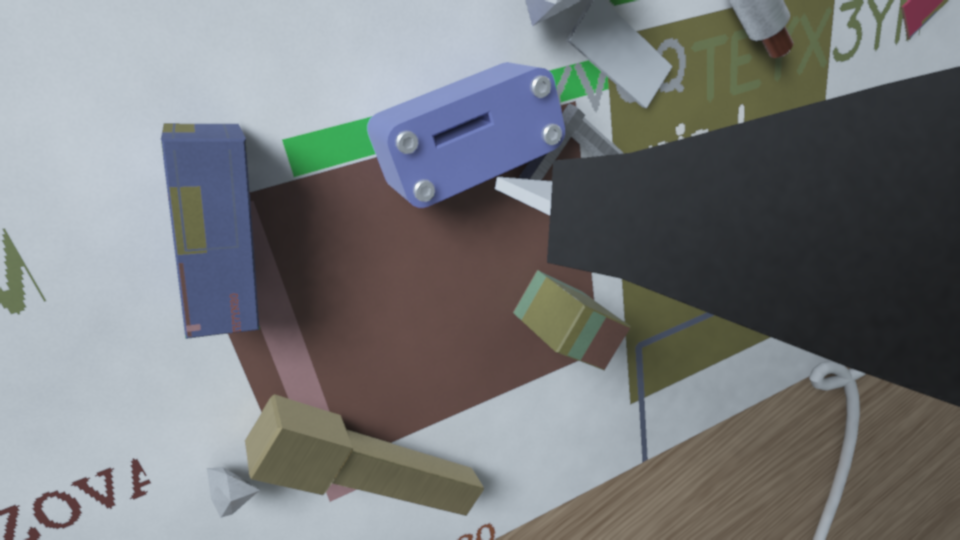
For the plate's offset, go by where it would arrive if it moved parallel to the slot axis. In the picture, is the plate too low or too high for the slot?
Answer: It's too low in the picture.

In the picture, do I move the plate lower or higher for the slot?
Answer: Move it higher in the picture.

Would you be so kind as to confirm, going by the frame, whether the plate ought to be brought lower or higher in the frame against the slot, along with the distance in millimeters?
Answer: Higher, 5.3 mm

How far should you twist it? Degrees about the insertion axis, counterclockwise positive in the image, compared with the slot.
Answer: +28

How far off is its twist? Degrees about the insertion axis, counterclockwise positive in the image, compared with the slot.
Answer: -28

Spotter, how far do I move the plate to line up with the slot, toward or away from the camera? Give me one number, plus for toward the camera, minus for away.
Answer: -6.5 mm
